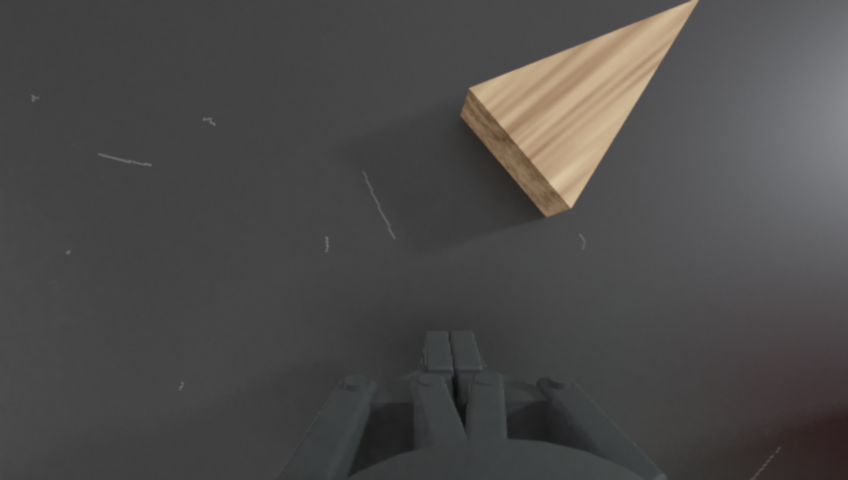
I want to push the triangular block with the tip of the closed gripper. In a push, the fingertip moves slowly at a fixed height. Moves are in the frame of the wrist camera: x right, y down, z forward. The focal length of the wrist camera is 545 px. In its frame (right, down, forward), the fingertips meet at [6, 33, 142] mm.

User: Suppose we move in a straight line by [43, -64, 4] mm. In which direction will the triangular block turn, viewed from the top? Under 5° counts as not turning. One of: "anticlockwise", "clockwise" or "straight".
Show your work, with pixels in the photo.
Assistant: The push goes from [448, 366] to [607, 122].
In the photo, it goes mostly up.
The center of mass is at [566, 111]. Projected to the push's height, it's at [575, 102].
The push's line passes right of the center of mass.
Pushing up, right of the center of mass, turns it counterclockwise.
Answer: anticlockwise
